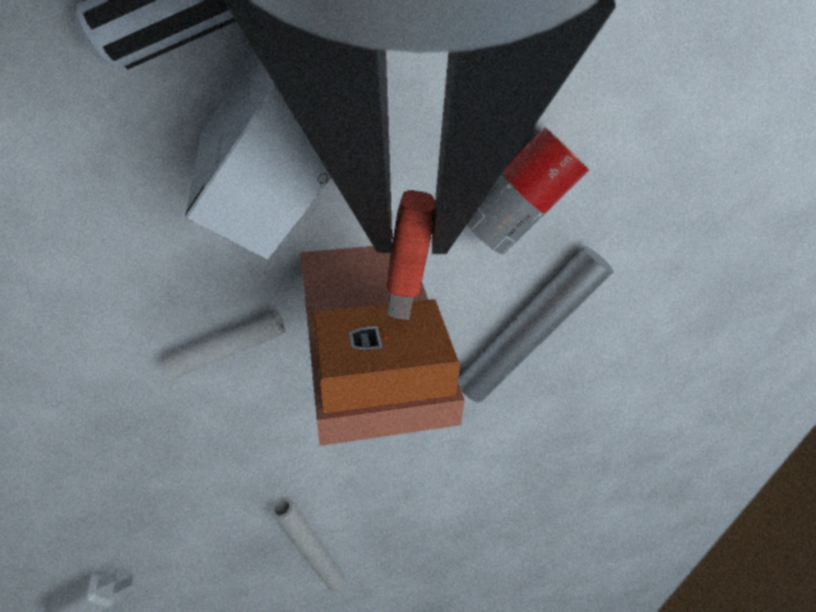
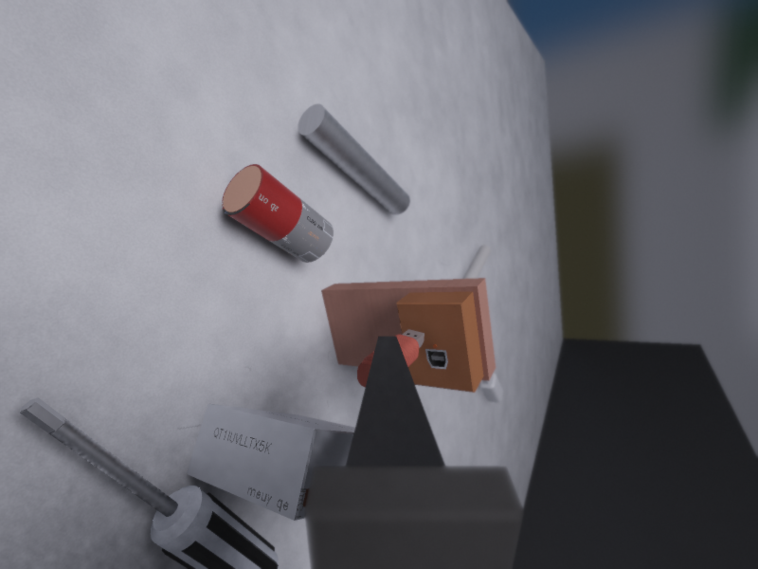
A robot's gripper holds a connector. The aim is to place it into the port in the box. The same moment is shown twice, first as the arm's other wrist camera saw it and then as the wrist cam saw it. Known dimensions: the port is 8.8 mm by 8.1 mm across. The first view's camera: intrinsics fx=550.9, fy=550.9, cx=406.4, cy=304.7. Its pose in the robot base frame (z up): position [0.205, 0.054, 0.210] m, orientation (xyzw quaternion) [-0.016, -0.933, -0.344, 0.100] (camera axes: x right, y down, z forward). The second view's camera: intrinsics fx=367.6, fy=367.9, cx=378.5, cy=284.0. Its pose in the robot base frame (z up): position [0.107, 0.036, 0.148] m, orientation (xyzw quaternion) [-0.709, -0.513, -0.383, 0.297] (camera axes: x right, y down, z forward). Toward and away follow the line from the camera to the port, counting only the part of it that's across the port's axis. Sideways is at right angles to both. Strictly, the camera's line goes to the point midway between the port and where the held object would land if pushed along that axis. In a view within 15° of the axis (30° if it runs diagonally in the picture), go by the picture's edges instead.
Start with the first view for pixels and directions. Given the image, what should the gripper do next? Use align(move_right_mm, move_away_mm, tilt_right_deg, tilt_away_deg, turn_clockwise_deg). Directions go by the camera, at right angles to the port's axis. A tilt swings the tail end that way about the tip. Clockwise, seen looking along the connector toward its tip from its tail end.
align(-11.2, -9.0, -6, 2, -13)
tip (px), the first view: (398, 311)
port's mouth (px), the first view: (365, 338)
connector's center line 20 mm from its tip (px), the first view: (406, 265)
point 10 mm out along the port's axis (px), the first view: (364, 316)
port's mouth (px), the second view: (437, 359)
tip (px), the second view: (416, 338)
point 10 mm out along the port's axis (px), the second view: (429, 369)
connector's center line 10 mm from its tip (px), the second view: (407, 345)
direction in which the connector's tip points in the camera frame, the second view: [0.47, -0.20, 0.86]
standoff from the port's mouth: 4 mm
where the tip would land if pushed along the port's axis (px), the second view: (419, 334)
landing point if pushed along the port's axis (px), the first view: (398, 320)
